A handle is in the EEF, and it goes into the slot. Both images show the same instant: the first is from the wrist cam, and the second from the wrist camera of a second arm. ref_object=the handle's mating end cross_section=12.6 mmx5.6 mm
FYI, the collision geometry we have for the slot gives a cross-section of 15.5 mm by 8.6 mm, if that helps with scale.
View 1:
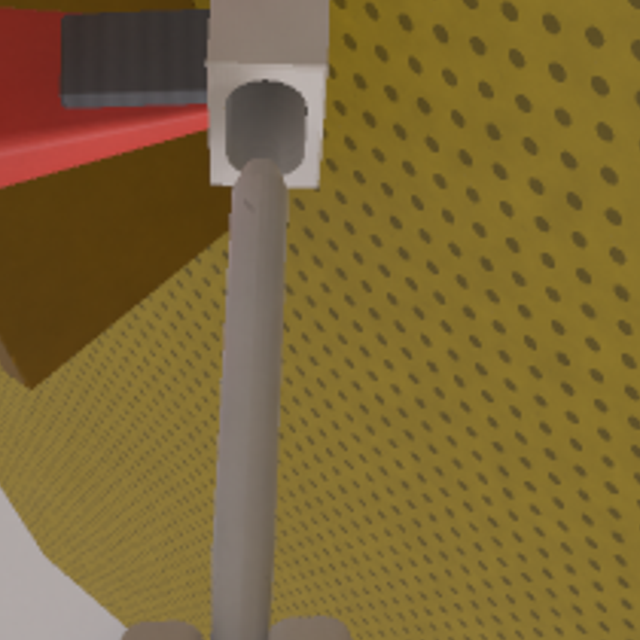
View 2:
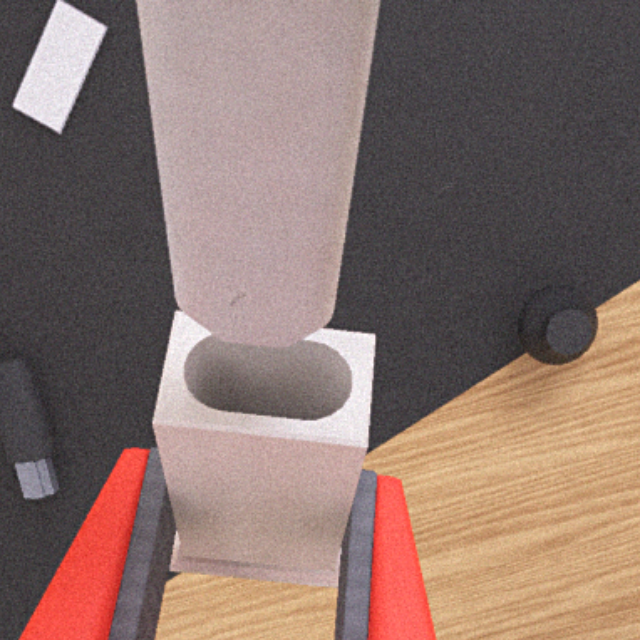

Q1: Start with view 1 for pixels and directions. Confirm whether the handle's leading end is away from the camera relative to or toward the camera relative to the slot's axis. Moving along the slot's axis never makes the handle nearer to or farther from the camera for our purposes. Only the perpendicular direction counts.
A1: Toward

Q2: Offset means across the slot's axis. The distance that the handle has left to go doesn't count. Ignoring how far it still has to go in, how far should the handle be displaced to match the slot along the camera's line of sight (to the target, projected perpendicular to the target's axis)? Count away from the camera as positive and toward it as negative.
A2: +1.2 mm
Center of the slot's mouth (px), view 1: (265, 131)
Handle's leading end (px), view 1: (261, 181)
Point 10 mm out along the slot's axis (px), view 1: (261, 209)
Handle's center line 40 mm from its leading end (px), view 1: (245, 535)
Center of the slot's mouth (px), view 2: (269, 374)
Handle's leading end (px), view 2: (255, 328)
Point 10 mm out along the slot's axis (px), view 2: (270, 310)
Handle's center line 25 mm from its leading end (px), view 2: (257, 78)
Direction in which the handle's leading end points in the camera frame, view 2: [-0.11, 0.45, 0.89]
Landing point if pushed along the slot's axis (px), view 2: (255, 374)
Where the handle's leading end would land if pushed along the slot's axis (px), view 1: (264, 123)

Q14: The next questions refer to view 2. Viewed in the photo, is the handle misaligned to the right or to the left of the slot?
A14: Left
